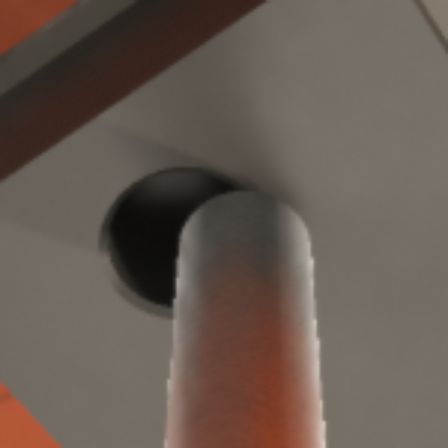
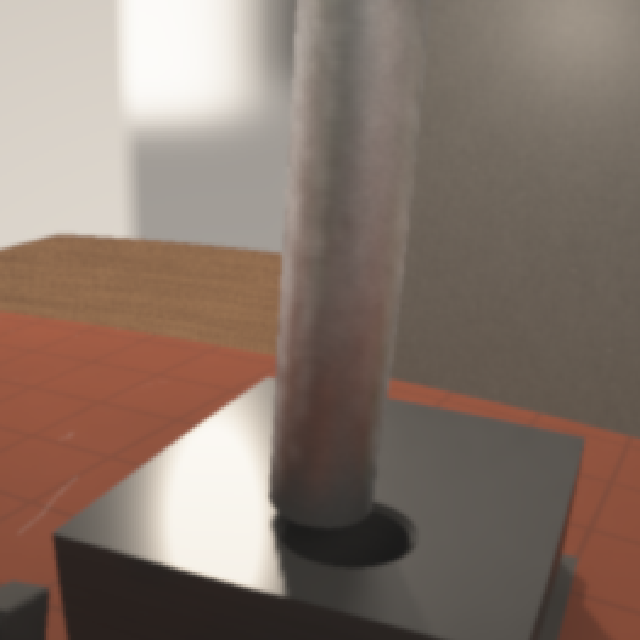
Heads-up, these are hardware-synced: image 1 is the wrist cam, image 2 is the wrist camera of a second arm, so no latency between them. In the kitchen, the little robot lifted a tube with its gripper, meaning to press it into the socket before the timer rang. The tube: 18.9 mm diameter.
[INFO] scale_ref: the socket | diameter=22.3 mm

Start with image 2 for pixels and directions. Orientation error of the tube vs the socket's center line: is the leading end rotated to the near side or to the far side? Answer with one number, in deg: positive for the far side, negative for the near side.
4

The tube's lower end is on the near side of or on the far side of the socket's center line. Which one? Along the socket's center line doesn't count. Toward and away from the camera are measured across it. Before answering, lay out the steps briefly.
Image 2: leading end at (320,498), socket at (347,530)
Image 1: leading end at (244,250), socket at (185,245)
Let g be the gap along the axis, d the offset away from image 2's camera, and s the offset to the right in image 2
s ≈ -5.1 mm
In image 2 it looks 5.3 mm out along the axis: 0.87 g + 0.49 d + 0.01 s = 5.3
In image 1 it looks 8.4 mm across the axis (right is positive): 0.74 d - 0.68 s = 8.4
Solving: g = 2.4 mm, d = 6.7 mm
=> far side
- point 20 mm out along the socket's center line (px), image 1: (194,313)
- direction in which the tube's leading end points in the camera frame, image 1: [0.00, -0.53, 0.85]
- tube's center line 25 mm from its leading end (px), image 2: (333,370)
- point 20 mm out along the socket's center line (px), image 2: (354,423)
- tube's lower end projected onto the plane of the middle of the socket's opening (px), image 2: (320,509)
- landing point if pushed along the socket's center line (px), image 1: (243,243)

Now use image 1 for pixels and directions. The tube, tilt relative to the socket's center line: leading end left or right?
right

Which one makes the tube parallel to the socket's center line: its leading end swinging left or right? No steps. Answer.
left
